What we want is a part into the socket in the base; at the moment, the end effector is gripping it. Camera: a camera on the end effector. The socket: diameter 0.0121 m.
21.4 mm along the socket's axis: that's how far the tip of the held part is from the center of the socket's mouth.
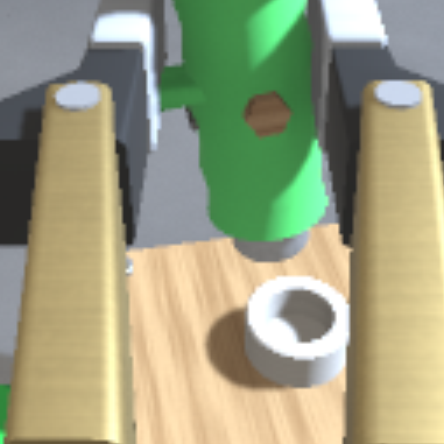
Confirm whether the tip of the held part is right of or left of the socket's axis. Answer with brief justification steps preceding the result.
Tip at [270, 238], socket at [298, 313]
Gap along the axis ≈ 21.4 mm
Pushed straight in, it lands at [266, 334]
Its miss has a component of 30.9 px left
Scale that way ≈ 5.96 px/mm
Offset = 30.9 / 5.96 = 5.2 mm
=> left
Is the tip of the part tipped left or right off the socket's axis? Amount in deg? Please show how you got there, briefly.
Tip at [270, 238]
30 mm back along its center line: [248, 66]
If it were straight, that would be at [279, 73]
The difference has a component of 30.9 px left
At about 7.34 px/mm, that's 30.9 / 7.34 = 4.2 mm
Its top leans asin(4.2 / 30) = 8° that way, so its tip points right
=> 8° right
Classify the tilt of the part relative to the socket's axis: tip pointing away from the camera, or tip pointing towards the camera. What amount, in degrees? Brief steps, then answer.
If it were straight, the part would be seen about 47° from end-on
It's seen about 51° from end-on
Its top leans 51 - 47 = 4° away from the camera, so its tip points towards the camera
=> 4° towards
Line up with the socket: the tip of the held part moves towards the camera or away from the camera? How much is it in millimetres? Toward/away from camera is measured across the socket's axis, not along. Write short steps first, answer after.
Tip at [270, 238], socket at [298, 313]
Gap along the axis ≈ 21.4 mm
Pushed straight in, it lands at [266, 334]
Its miss has a component of 23.7 px towards the camera
Scale that way ≈ 4.59 px/mm
Offset = 23.7 / 4.59 = 5.2 mm
=> 5.2 mm away
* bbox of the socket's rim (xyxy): [263, 287, 333, 341]
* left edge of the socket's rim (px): [263, 309]
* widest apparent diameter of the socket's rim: 71 px
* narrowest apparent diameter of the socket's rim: 53 px
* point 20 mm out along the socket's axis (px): [305, 225]
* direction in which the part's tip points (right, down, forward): [0.15, 0.88, 0.45]
